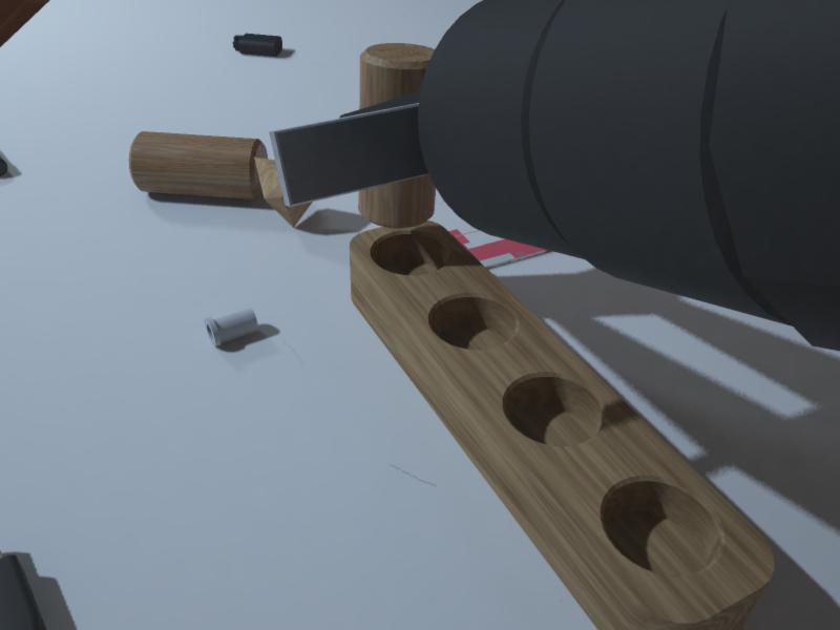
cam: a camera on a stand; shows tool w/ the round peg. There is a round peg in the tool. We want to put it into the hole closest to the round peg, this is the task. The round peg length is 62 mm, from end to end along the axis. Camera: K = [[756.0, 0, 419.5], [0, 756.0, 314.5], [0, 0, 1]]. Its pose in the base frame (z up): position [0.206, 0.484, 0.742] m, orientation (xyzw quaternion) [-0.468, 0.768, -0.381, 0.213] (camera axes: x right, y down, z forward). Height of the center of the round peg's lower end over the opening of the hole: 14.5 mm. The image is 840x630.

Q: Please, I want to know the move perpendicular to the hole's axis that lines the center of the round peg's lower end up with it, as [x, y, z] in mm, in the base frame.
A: [-7.3, -3.0, 0.0]
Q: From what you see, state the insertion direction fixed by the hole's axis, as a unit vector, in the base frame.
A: [0.00, 0.00, -1.00]
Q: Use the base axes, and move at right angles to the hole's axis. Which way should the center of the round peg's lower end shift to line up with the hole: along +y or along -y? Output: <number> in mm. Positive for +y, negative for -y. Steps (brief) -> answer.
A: Move right ≈ 6.1 mm, along [-0.46, -0.89, 0.00]
Move to the far side ≈ -5.0 mm, along [0.89, -0.46, 0.00]
y: 6.1 × -0.89 + -5.0 × -0.46 = -3.1 mm
Answer: -3.1
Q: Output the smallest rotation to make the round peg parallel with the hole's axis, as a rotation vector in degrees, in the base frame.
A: [-4, -4, 0]
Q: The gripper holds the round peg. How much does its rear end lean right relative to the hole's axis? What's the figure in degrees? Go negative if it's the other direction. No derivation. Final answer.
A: 1
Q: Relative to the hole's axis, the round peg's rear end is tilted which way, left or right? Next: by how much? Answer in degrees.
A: Right, 1 degree
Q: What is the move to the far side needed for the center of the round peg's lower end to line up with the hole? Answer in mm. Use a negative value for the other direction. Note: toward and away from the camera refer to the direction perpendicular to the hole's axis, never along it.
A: -5.0
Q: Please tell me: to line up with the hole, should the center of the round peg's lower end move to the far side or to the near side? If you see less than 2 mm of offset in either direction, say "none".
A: Near side
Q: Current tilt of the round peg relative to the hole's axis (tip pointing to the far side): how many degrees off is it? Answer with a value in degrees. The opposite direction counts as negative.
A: -6
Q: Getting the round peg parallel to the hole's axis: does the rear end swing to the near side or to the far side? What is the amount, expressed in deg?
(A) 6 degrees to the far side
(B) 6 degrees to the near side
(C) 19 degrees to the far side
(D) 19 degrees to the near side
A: B
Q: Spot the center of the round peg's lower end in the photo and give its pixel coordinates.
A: (396, 213)
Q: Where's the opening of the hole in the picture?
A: (410, 251)
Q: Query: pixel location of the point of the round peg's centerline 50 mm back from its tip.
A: (401, 85)
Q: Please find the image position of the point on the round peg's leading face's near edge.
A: (395, 228)
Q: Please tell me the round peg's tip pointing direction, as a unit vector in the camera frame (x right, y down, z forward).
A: [-0.05, 0.84, 0.54]
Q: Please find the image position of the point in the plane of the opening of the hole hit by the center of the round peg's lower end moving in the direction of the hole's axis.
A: (395, 244)
